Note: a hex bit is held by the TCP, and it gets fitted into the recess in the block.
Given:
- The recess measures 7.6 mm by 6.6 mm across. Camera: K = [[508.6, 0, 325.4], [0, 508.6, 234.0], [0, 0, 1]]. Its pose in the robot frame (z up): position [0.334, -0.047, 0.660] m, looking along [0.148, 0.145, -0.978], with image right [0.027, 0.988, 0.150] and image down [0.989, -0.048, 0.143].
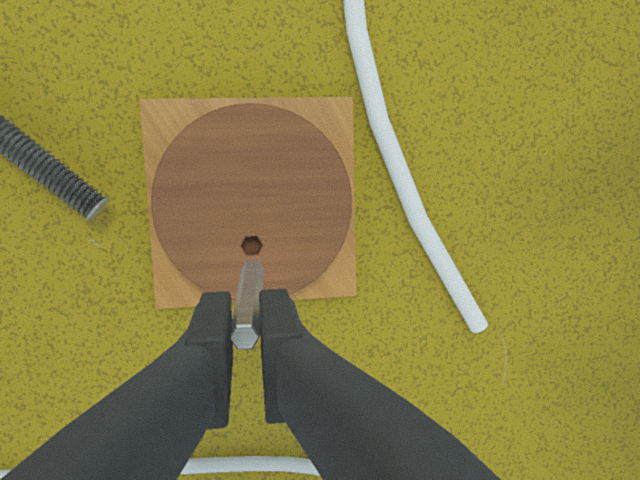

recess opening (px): (251, 246)
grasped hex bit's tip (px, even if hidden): (253, 268)
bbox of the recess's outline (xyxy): [241, 236, 262, 255]

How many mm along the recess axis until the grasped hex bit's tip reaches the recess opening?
Unclear when looking along the axis: about 15 to 33 mm. A side view would settle it.
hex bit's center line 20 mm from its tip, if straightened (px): (253, 284)
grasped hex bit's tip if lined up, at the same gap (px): (252, 256)
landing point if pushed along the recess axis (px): (252, 257)

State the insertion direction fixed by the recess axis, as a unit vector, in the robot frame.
[0.00, 0.00, -1.00]

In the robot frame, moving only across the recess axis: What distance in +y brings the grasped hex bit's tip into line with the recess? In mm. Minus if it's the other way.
0.0

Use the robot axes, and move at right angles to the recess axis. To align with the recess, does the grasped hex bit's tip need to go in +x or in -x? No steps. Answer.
-x

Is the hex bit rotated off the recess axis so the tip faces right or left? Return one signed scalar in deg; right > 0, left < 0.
3

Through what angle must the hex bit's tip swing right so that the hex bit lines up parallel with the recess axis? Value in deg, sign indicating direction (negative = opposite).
-3

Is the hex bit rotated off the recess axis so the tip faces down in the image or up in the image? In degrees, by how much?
up, 7°

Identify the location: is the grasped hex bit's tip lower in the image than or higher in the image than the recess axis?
lower
